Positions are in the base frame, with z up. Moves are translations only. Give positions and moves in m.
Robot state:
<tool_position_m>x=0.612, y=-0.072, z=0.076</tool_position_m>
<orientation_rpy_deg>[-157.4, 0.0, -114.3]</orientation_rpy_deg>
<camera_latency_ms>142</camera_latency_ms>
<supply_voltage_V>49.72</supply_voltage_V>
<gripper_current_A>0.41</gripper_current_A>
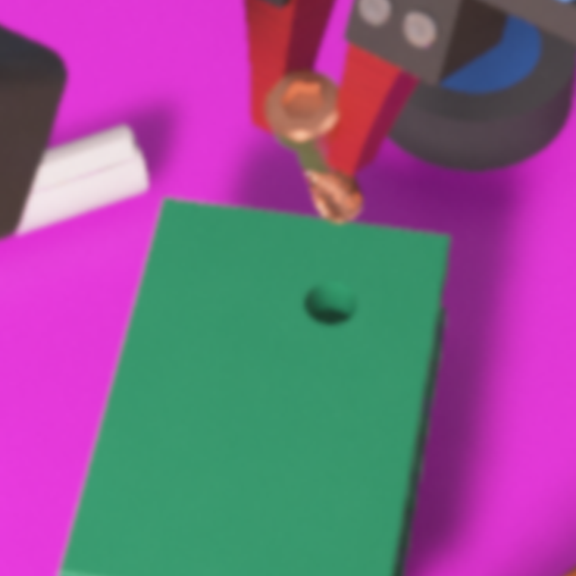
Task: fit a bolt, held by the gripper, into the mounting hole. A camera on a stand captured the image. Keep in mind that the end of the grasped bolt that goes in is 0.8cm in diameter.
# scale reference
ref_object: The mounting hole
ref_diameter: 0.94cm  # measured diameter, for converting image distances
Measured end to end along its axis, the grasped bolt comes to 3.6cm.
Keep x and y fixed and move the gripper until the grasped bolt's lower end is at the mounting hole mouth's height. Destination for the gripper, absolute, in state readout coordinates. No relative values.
x=0.612, y=-0.072, z=0.051
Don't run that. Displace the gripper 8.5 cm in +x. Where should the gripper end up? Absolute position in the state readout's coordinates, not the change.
x=0.697, y=-0.072, z=0.076
